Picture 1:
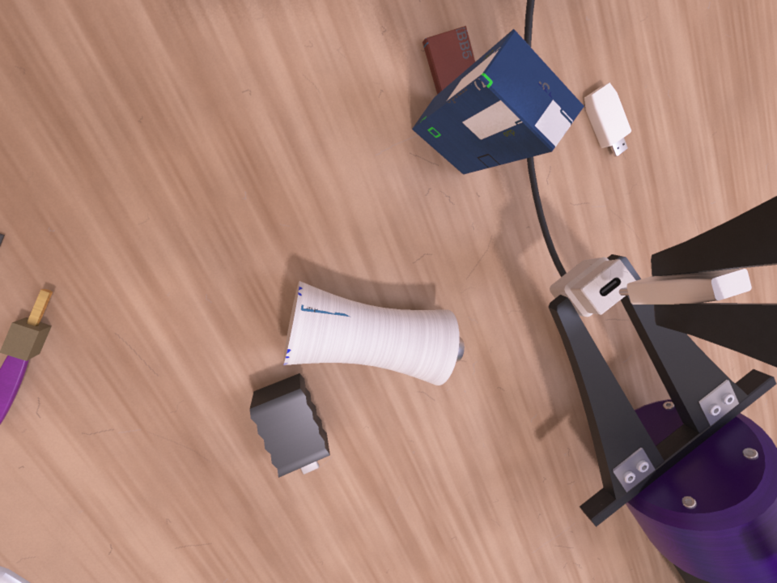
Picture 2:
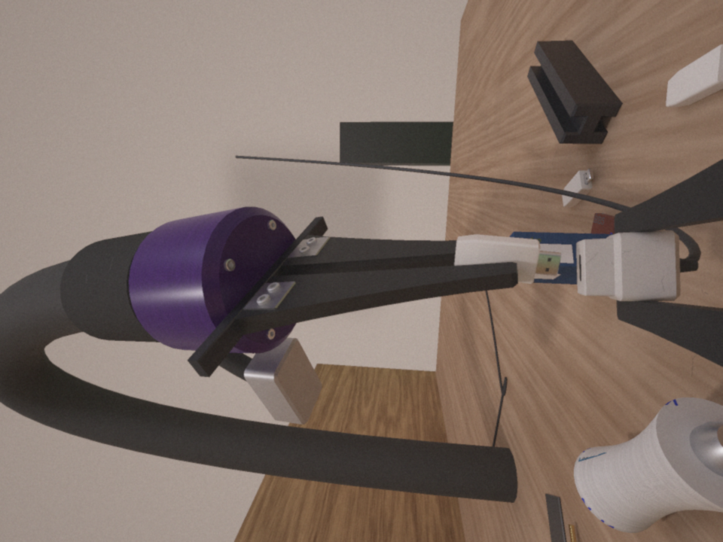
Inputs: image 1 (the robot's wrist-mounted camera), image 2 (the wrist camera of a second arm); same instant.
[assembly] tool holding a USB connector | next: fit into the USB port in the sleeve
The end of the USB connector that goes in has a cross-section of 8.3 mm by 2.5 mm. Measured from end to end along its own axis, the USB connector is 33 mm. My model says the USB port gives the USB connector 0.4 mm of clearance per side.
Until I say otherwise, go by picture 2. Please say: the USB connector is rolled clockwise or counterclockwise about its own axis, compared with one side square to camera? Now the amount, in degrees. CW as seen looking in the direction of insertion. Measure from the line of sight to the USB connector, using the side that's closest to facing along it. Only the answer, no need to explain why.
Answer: 21° clockwise
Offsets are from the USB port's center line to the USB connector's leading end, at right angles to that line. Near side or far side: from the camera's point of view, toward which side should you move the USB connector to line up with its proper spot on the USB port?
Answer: Far side
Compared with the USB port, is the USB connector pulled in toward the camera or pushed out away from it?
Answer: Pulled in
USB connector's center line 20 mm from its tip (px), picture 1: (682, 287)
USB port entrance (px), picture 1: (610, 286)
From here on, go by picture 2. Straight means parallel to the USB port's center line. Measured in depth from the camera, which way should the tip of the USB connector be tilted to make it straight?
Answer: Toward the camera
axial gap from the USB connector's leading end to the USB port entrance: 7 mm
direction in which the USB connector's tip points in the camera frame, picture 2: [0.94, 0.12, -0.31]
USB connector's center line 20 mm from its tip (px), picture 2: (495, 257)
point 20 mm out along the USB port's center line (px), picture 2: (514, 269)
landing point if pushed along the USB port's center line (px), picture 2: (581, 263)
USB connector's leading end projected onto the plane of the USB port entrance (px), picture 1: (617, 289)
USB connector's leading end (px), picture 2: (559, 264)
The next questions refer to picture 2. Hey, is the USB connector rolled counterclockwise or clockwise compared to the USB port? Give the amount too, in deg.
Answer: 23° clockwise
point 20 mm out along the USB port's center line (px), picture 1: (649, 286)
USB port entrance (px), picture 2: (580, 267)
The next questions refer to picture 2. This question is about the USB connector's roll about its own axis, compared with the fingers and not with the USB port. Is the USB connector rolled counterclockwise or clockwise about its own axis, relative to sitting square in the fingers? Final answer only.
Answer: counterclockwise
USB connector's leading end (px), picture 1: (628, 289)
